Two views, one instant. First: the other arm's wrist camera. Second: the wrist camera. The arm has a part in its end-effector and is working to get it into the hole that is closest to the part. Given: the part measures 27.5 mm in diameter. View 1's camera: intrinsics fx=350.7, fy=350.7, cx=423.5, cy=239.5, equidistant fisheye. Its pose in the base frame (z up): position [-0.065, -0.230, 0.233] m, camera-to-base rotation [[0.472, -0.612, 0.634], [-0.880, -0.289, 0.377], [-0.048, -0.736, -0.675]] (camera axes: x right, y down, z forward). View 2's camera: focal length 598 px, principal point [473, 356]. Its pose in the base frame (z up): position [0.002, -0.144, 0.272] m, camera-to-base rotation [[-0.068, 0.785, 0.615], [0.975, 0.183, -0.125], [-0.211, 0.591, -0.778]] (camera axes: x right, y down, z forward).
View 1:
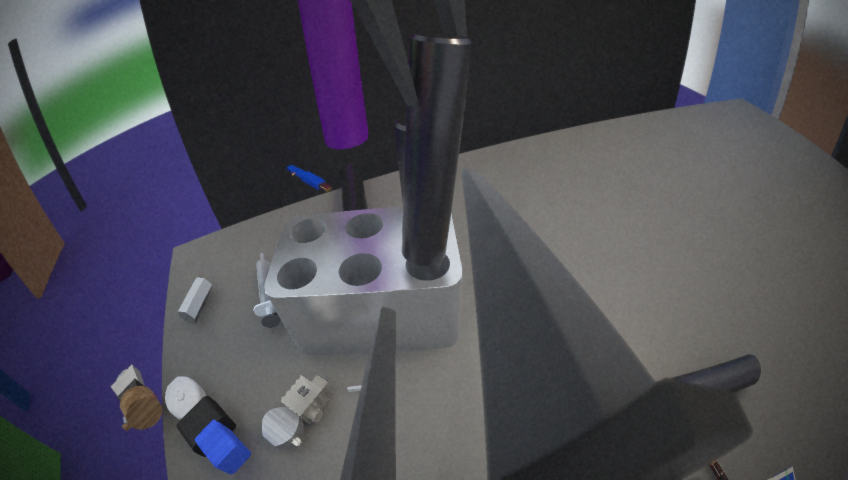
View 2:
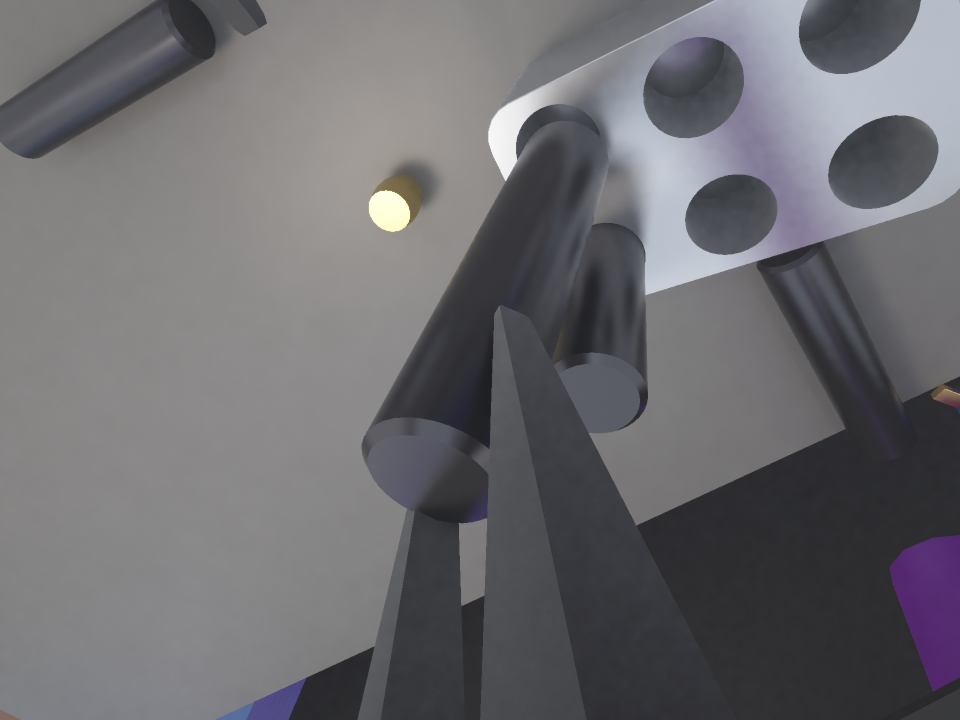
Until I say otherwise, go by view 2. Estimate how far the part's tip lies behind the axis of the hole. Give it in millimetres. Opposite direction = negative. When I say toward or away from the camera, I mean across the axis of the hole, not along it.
1
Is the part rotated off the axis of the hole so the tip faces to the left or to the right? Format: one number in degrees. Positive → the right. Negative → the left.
3.4
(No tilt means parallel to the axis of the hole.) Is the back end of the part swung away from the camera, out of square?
Yes
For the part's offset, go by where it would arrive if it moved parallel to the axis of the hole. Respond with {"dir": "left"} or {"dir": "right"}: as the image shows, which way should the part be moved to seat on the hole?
{"dir": "left"}
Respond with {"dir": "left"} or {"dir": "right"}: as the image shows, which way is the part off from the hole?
{"dir": "right"}
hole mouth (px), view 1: [427, 263]
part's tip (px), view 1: [423, 253]
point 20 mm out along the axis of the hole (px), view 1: [426, 240]
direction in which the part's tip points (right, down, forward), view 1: [-0.06, 0.77, 0.63]
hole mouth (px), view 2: [558, 149]
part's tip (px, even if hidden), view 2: [565, 161]
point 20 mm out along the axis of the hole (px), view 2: [551, 170]
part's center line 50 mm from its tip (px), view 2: [531, 242]
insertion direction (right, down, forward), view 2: [0.21, -0.59, 0.78]
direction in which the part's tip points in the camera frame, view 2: [0.29, -0.65, 0.70]
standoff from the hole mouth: 7 mm
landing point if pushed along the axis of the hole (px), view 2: [567, 154]
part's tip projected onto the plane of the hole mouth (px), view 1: [424, 260]
